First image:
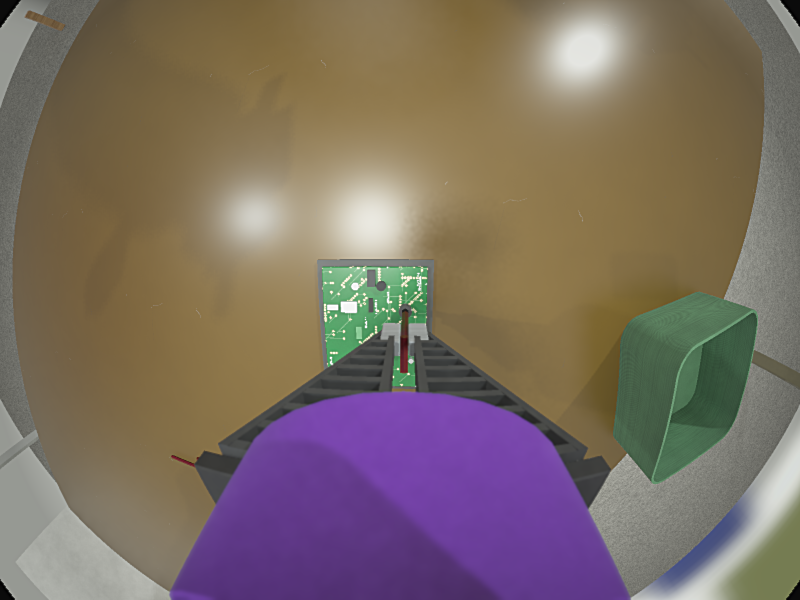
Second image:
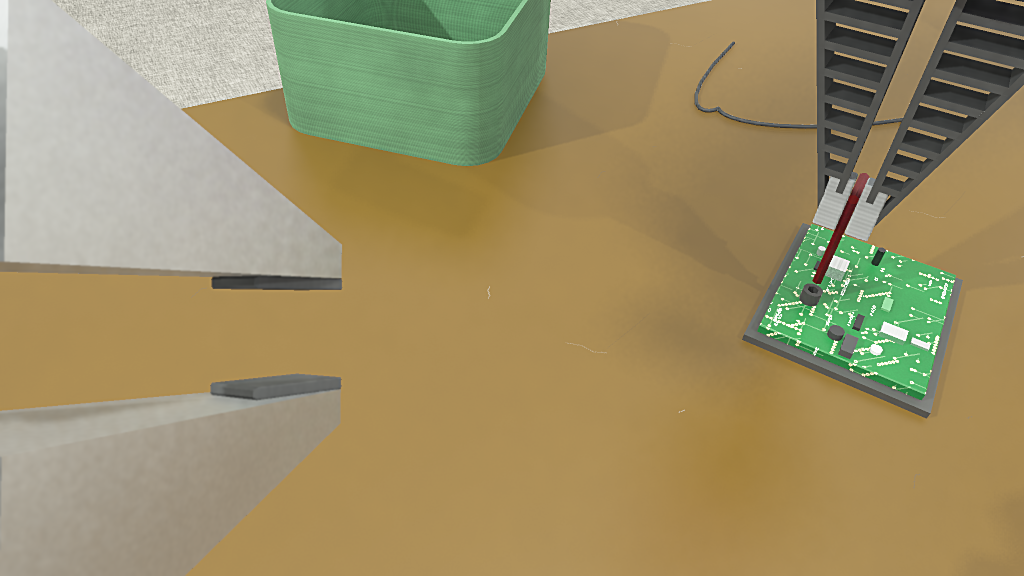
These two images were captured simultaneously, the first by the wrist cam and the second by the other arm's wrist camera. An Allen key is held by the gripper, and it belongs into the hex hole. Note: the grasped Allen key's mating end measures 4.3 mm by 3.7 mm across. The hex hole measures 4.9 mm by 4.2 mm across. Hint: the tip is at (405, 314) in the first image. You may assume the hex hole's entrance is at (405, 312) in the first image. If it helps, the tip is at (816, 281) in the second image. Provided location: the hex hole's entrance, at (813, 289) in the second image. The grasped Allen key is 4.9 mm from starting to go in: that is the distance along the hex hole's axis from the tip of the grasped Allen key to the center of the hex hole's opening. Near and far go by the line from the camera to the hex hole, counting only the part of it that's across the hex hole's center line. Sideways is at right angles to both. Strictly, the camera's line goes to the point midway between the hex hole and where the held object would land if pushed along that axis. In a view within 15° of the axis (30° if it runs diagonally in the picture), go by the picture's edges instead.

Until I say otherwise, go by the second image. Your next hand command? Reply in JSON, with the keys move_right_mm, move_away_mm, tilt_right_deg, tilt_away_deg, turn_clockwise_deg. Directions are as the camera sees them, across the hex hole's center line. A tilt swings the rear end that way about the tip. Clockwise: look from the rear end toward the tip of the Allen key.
{"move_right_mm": 0.0, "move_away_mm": -0.1, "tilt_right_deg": 0, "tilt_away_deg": 0, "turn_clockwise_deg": 0}

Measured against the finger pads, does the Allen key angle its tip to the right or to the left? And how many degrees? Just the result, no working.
0.5 degrees left

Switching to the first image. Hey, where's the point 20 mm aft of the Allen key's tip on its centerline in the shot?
(404, 324)

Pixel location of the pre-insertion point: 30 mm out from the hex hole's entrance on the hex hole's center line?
(404, 326)

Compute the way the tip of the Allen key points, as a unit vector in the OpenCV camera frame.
[0.02, -0.23, 0.97]

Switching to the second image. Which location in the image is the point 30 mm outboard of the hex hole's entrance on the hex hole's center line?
(836, 237)

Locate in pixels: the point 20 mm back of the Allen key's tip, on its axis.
(832, 246)

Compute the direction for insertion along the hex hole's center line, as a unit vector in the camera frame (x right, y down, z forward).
[-0.04, 0.72, 0.69]

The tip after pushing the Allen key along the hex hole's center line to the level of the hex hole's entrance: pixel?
(813, 289)

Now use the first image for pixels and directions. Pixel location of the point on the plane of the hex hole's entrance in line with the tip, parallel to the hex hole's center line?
(405, 312)

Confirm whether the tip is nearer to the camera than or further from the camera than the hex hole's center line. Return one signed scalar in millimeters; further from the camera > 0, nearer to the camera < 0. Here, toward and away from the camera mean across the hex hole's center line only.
0
